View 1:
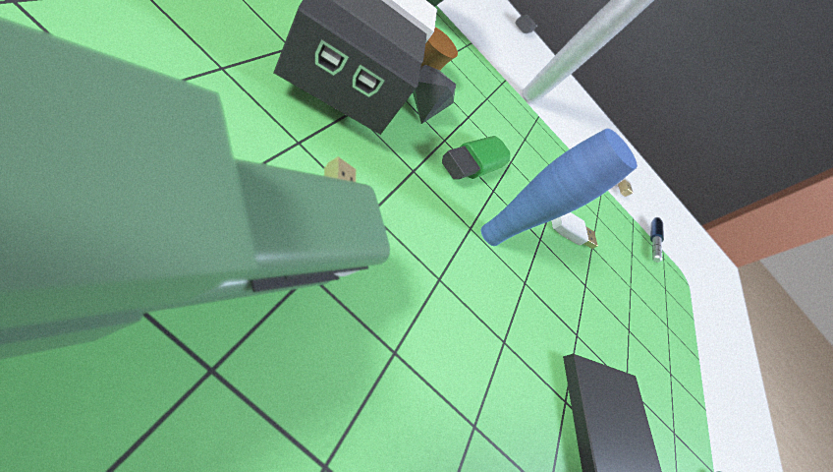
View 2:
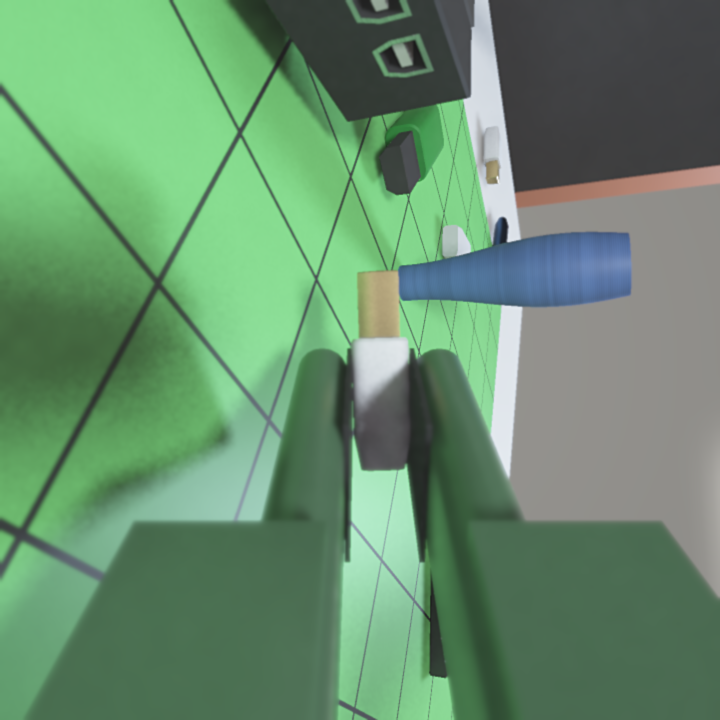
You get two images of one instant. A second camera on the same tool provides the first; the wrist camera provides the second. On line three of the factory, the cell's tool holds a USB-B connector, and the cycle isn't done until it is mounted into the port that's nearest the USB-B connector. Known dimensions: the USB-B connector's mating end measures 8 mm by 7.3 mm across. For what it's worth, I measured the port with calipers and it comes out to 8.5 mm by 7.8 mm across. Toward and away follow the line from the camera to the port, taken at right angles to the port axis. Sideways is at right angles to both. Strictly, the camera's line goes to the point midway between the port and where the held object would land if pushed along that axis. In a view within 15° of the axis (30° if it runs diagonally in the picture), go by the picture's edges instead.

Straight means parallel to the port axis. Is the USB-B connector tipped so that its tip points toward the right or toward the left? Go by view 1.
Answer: Its tip points toward the left.
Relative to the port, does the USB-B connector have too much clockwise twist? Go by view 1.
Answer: Yes.
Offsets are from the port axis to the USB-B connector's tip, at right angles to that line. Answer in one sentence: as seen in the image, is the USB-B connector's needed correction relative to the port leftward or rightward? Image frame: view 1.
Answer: Its needed correction is rightward.
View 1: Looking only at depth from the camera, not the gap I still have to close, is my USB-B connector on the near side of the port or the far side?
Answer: It's on the far side.
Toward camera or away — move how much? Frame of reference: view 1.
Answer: 3.4 mm toward the camera.
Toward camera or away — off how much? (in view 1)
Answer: 3.4 mm away from the camera.
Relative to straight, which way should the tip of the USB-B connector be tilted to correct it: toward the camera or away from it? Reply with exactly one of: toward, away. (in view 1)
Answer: away
